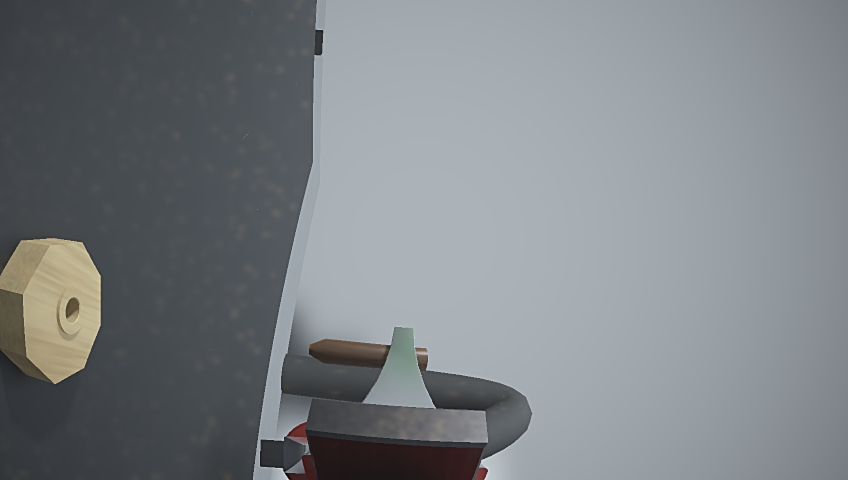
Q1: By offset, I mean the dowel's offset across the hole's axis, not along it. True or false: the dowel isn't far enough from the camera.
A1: True
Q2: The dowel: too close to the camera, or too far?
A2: Too close
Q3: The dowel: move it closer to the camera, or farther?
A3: Farther
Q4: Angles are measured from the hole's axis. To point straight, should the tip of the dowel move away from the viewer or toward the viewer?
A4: away
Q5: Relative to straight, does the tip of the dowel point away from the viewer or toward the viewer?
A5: toward
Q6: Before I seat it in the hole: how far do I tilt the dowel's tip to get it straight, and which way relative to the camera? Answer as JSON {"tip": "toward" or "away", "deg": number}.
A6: {"tip": "away", "deg": 7}
